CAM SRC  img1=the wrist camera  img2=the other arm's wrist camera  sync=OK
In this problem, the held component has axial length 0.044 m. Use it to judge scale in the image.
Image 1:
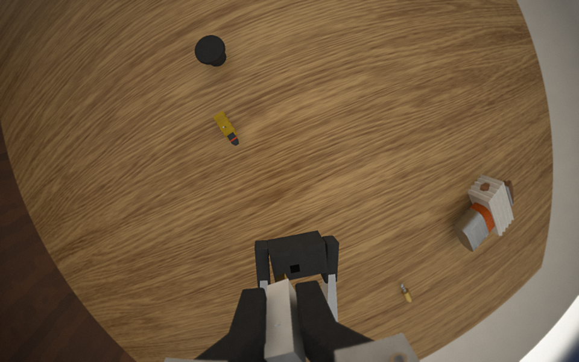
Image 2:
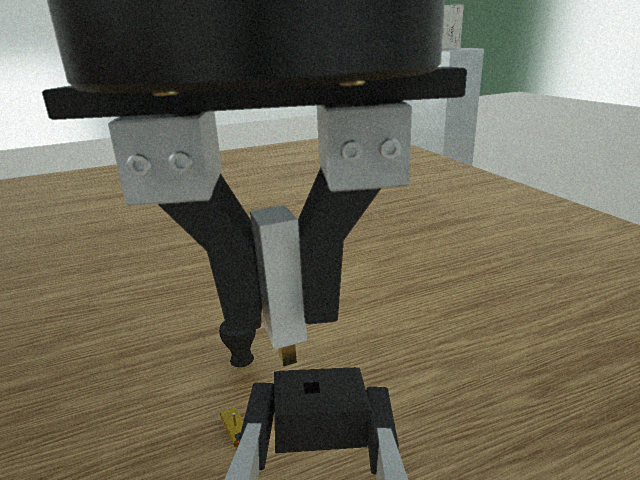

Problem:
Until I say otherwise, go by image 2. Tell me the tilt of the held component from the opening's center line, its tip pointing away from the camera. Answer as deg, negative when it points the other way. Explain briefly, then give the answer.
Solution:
Tip at x=288, y=360
30 mm back along its center line: x=278, y=266
If it were straight, that would be at x=288, y=264
The difference has a component of 1.5 px towards the camera
At about 1.84 px/mm, that's 1.5 / 1.84 = 0.8 mm
Its back end leans asin(0.8 / 30) = 2° that way, so its tip points away from the camera
Answer: 2
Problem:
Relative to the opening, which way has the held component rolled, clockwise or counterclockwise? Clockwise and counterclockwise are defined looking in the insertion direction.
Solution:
Counterclockwise
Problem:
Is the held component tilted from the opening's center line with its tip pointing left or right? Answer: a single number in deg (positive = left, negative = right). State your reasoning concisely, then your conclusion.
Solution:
Tip at x=288, y=360
30 mm back along its center line: x=278, y=266
If it were straight, that would be at x=288, y=264
The difference has a component of 10.4 px left
At about 4.0 px/mm, that's 10.4 / 4.0 = 2.6 mm
Its back end leans asin(2.6 / 30) = 5° that way, so its tip points right
Answer: -5
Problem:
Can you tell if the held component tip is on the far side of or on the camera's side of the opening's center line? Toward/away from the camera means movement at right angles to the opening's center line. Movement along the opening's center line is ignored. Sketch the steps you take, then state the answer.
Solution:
Image 2: tip at x=288, y=360, opening at x=311, y=387
Image 1: tip at x=282, y=277, opening at x=295, y=268
Let g be the gap along the axis, d the offset away from image 2's camera, and s the offset to the right in image 2
s ≈ -6.8 mm
In image 2 it looks 7.0 mm out along the axis: 0.74 g + 0.67 d + 0.02 s = 7.0
In image 1 it looks 2.2 mm out along the axis: 0.57 g - 0.81 d + 0.15 s = 2.2
Solving: g = 8.1 mm, d = 1.7 mm
Answer: Far side
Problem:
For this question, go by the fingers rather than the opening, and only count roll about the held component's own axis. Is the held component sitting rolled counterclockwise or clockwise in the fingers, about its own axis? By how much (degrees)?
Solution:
15° counterclockwise
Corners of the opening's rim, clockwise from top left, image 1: x=289, y=265, x=299, y=263, x=300, y=271, x=291, y=273
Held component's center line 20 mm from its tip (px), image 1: x=283, y=309
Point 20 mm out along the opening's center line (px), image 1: x=302, y=295
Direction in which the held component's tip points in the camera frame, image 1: [-0.05, -0.26, 0.97]
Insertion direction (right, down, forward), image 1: [-0.14, -0.22, 0.96]
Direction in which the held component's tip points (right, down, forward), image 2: [0.05, 0.90, 0.43]
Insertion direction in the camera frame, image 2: [-0.04, 0.91, 0.41]
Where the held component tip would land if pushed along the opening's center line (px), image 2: x=287, y=383
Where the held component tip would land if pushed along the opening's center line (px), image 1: x=280, y=267
